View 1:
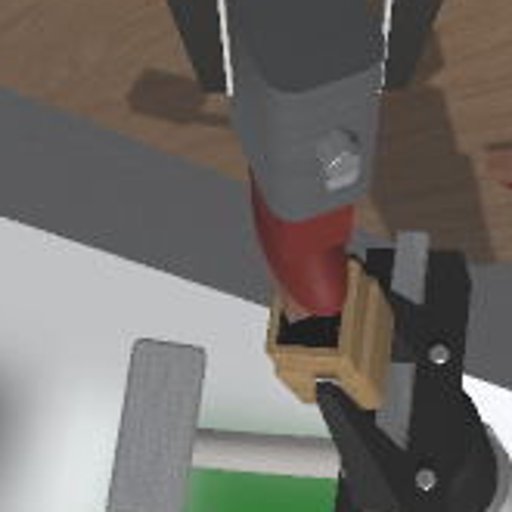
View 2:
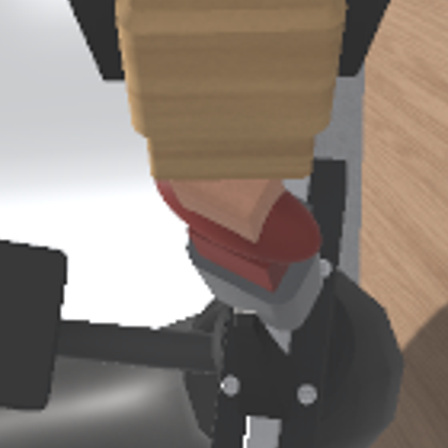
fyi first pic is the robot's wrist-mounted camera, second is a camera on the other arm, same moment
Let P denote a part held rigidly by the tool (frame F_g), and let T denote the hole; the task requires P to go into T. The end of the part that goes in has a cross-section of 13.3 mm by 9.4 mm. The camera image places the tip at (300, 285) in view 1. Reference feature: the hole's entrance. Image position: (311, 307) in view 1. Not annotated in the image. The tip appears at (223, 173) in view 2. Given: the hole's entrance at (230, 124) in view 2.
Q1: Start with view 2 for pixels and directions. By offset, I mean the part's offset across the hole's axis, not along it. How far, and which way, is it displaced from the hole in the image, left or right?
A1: 0.9 mm left

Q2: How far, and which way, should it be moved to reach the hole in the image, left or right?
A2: 0.9 mm right

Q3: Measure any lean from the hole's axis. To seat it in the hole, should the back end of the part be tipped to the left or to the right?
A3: left

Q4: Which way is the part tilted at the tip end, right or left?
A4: Left

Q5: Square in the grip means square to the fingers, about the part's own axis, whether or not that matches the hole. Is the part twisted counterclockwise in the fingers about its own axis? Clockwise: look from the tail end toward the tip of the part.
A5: Yes

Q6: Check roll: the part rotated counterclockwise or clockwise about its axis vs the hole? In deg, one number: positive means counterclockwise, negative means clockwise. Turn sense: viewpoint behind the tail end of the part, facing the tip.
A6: 30

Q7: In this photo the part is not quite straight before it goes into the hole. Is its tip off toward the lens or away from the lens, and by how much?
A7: Toward the lens, 13°

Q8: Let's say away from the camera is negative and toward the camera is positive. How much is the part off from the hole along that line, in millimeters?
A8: -1.5 mm
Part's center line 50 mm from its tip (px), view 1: (299, 139)
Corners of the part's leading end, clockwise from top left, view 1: (265, 265), (309, 248), (335, 306), (290, 323)
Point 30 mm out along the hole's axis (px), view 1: (271, 250)
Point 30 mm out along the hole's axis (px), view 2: (230, 229)
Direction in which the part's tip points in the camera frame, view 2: [-0.14, -0.15, -0.98]
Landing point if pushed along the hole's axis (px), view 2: (223, 115)
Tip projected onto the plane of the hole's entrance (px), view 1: (318, 311)

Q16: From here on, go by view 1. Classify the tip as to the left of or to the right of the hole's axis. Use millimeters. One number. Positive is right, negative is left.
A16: 1.4

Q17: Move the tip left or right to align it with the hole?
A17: Left
